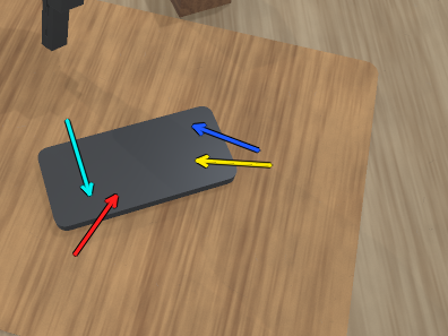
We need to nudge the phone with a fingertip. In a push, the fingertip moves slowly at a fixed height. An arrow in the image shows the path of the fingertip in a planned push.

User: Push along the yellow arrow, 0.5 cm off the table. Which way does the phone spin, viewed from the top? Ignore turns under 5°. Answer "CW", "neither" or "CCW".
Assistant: neither
